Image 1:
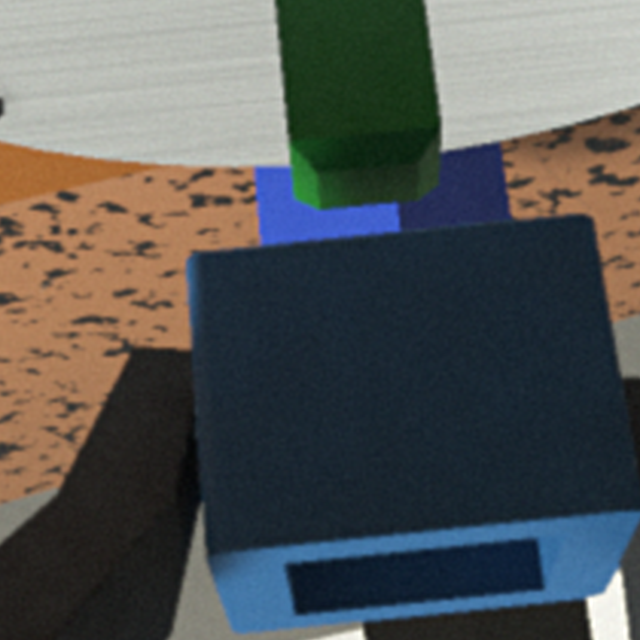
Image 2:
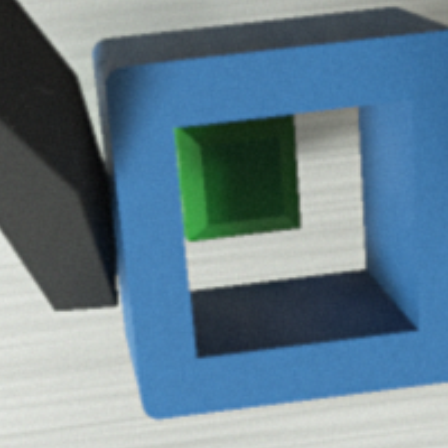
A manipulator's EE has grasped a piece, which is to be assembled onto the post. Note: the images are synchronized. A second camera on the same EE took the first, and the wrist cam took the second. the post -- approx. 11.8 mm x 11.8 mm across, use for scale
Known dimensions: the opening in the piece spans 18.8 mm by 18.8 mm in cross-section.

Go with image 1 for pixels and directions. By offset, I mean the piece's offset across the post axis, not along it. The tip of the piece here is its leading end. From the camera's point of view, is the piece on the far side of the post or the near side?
The near side
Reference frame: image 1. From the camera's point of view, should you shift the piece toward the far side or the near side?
The far side
